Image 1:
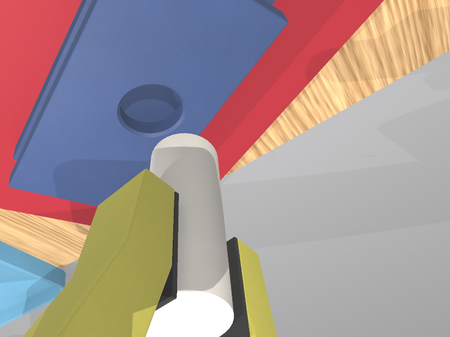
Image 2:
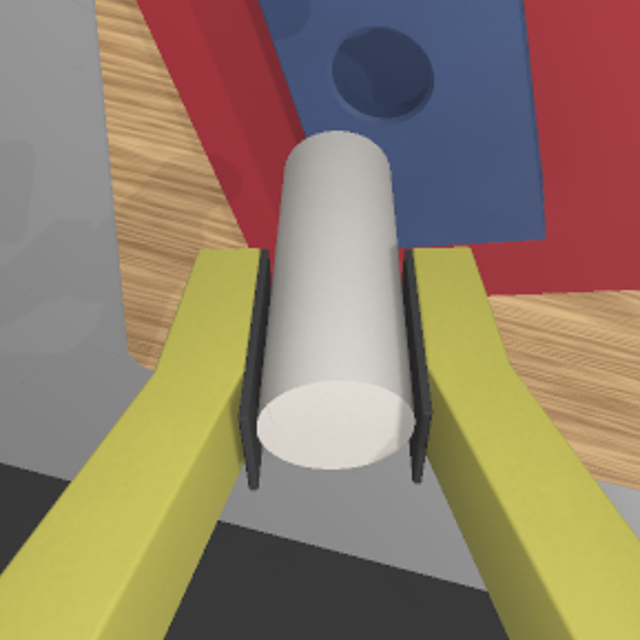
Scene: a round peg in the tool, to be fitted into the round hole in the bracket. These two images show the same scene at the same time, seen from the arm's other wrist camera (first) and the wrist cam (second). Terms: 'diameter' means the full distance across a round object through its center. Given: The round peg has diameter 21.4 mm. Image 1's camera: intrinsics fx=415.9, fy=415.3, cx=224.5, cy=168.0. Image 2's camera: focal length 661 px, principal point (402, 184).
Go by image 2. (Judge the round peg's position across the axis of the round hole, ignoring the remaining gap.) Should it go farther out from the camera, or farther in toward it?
Farther in toward the camera, 8.1 mm.

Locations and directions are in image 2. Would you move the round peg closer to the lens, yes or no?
Yes

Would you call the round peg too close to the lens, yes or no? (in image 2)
No

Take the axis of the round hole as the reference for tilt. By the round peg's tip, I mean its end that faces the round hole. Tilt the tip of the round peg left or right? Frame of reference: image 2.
Right

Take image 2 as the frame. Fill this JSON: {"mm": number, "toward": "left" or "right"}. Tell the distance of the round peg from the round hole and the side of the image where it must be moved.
{"mm": 1.3, "toward": "right"}
